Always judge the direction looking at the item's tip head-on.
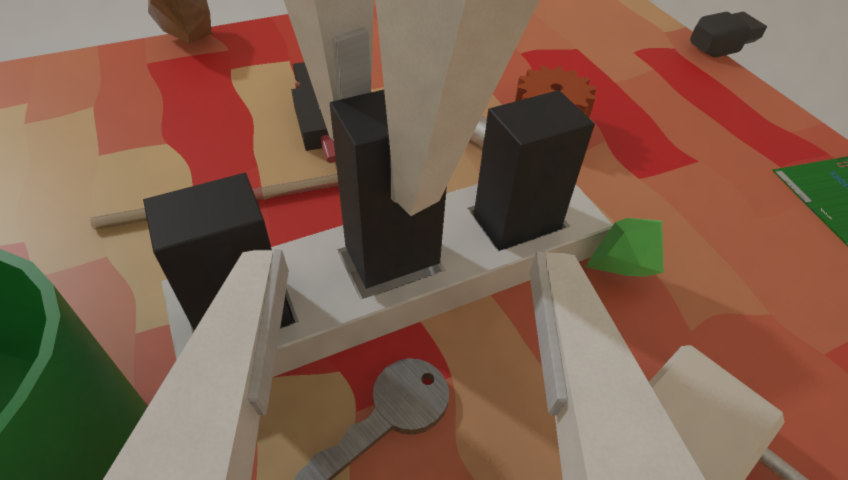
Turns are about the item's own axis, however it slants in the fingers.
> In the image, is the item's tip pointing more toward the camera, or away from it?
Away

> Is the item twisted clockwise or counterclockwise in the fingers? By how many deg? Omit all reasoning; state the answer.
13 degrees counterclockwise

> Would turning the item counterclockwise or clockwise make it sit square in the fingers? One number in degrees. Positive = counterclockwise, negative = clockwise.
-13
